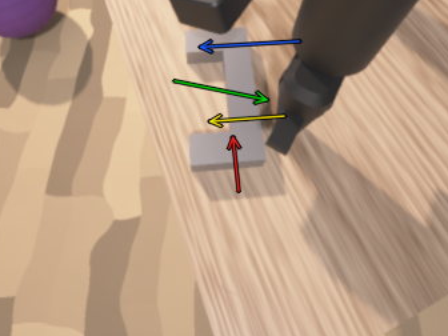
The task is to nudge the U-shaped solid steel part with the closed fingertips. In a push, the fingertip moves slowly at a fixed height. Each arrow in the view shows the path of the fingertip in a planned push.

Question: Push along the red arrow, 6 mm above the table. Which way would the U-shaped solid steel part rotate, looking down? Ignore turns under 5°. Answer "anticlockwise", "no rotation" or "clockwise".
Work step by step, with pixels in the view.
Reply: The push goes from [238, 191] to [233, 137].
In the view, it goes mostly up.
The center of mass is at [228, 93].
The push's line passes through the center of mass.
Pushing up, through the center of mass, slides it with almost no turn.
Answer: no rotation
